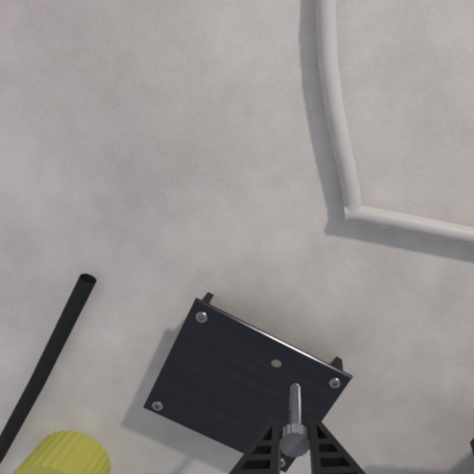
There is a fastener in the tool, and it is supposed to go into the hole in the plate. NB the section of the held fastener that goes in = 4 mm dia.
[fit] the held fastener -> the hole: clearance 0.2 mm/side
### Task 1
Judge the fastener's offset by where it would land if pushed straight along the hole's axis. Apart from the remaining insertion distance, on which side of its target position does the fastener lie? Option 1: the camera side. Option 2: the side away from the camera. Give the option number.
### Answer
1

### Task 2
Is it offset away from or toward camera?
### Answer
Toward

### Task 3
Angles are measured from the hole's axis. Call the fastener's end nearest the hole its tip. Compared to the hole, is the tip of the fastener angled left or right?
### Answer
Left.

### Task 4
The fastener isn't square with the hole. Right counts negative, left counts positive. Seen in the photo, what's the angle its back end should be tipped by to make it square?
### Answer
2.6°

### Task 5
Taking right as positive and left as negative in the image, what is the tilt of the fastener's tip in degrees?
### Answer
-2.6°

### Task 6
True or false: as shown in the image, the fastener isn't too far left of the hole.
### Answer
True

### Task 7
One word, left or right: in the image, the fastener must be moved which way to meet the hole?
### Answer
left

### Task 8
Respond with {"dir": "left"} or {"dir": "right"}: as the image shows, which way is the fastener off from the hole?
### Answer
{"dir": "right"}
